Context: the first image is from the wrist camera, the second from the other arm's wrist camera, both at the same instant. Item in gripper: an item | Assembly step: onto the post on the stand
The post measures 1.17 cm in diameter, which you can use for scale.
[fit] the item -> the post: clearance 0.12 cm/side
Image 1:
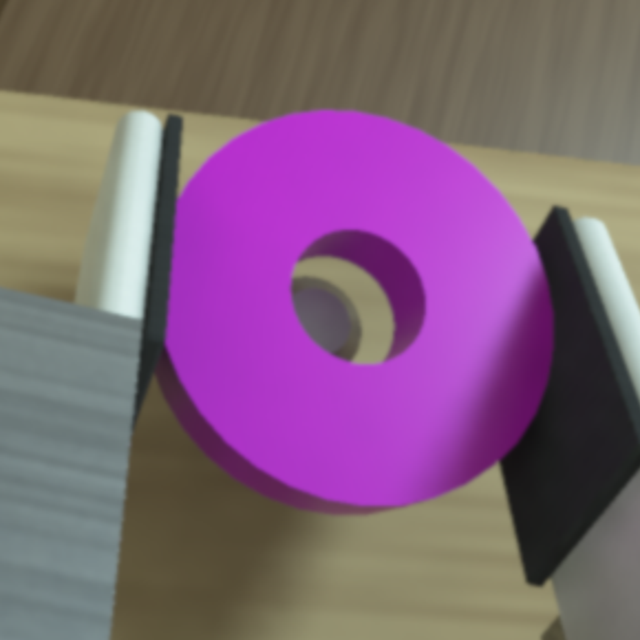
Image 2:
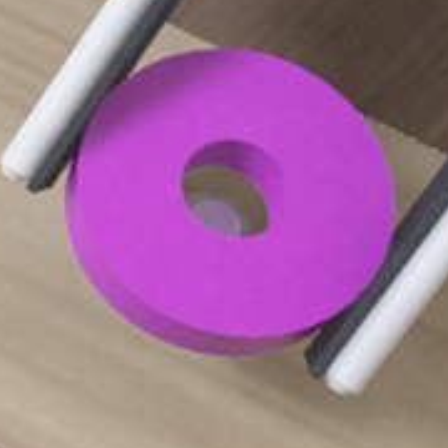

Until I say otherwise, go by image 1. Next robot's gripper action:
It's lined up and straight, so guide it straight on.
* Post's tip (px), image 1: [316, 321]
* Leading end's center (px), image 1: [330, 319]
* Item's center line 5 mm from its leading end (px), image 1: [346, 306]
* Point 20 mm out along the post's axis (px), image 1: [383, 263]
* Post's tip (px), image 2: [212, 225]
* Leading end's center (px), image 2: [216, 213]
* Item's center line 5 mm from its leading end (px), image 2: [226, 199]
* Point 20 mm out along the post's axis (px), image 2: [256, 168]
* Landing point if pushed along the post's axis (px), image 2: [210, 220]
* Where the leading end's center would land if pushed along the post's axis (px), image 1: [322, 326]
